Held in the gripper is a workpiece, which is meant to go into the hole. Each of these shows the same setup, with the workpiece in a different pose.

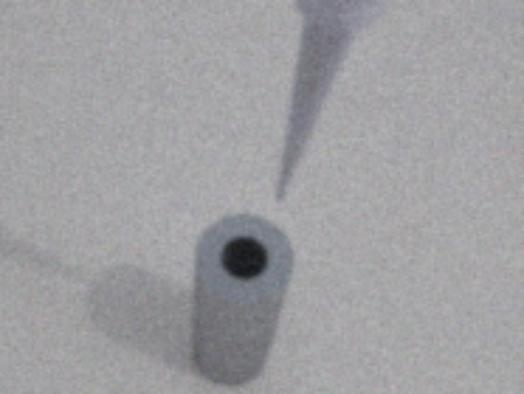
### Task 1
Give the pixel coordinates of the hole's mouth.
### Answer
x=244, y=257

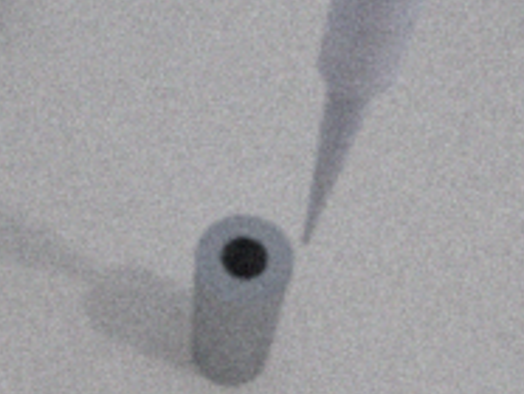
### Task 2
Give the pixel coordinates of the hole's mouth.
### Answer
x=244, y=257

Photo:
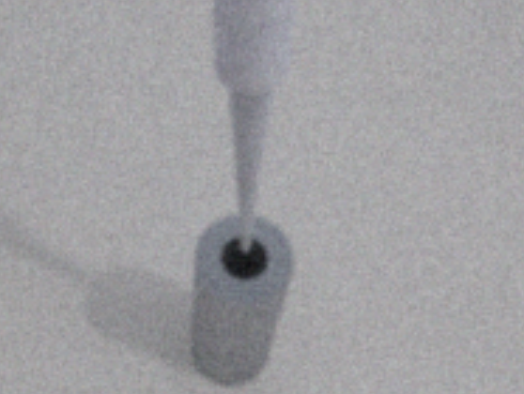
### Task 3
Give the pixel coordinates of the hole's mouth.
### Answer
x=244, y=257

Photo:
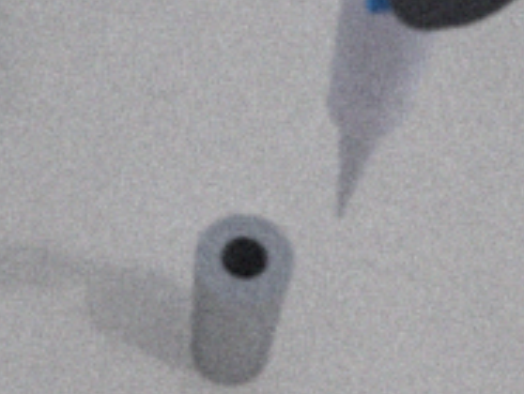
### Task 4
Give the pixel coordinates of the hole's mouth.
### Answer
x=244, y=257

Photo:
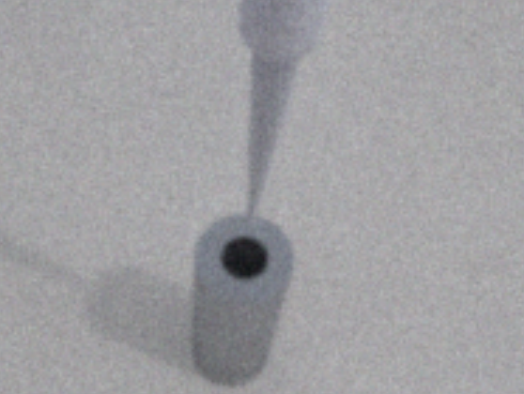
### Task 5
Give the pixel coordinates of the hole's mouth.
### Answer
x=244, y=257
